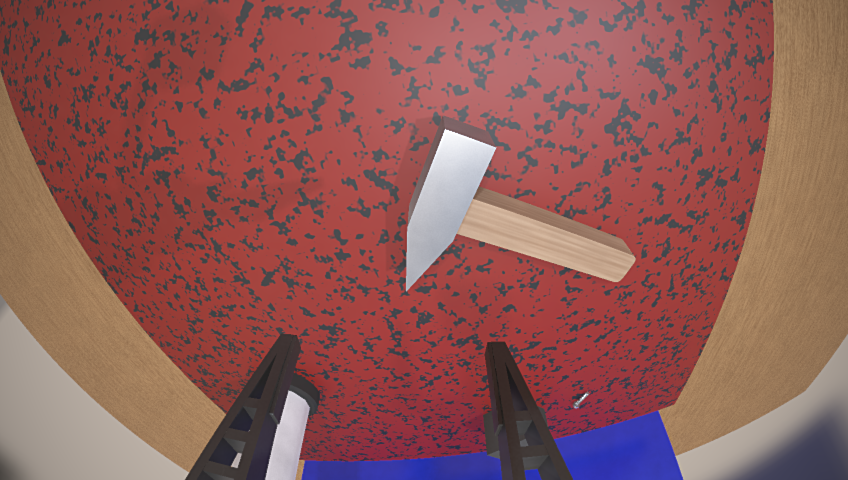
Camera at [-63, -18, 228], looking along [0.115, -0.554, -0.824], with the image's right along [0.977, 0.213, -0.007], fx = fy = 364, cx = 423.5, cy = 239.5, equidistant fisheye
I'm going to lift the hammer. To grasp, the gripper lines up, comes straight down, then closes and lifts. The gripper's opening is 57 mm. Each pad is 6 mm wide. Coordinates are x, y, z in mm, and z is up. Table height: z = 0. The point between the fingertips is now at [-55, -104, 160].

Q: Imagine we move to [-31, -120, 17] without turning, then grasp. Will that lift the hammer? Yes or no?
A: Yes

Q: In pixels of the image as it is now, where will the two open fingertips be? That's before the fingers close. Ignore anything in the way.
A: [397, 190] and [484, 192]

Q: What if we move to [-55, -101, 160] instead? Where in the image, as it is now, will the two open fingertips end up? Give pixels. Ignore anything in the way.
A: [299, 335] and [488, 342]

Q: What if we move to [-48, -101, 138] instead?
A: [335, 293] and [501, 296]

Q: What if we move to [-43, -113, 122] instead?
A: [352, 289] and [495, 292]

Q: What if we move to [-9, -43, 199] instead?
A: [570, 335] and [799, 308]

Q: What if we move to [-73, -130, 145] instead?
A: [266, 344] and [411, 354]

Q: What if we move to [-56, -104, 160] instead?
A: [295, 340] and [481, 347]

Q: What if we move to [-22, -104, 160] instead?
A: [404, 360] and [578, 356]

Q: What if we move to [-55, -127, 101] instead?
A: [332, 275] and [454, 278]
